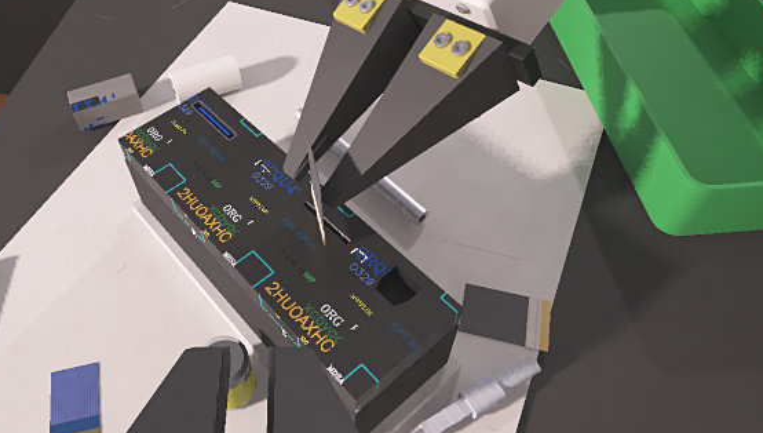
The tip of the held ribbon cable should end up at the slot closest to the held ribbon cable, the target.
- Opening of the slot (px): [325, 222]
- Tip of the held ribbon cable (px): [318, 219]
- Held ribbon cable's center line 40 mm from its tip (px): [313, 156]
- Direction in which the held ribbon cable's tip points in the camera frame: [0.10, 0.61, 0.79]
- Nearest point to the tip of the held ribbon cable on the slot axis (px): [325, 214]
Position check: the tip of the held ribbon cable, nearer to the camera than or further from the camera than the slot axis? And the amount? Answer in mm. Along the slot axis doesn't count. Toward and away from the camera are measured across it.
Nearer, 2.9 mm
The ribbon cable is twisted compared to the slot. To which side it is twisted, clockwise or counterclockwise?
Clockwise
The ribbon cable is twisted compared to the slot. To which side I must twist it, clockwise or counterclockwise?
Counterclockwise
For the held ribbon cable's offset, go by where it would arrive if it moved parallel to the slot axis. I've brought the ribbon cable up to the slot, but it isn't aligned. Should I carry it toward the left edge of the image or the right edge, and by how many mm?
The right edge, 3.0 mm
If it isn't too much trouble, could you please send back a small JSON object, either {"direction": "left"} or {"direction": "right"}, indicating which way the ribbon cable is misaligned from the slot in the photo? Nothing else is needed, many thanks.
{"direction": "left"}
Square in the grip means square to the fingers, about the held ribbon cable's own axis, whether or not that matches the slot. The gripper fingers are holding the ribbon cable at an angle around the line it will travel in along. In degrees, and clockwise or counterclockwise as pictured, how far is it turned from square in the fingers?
31 degrees, clockwise
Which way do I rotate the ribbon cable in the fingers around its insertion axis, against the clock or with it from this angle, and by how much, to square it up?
Against the clock, 31°
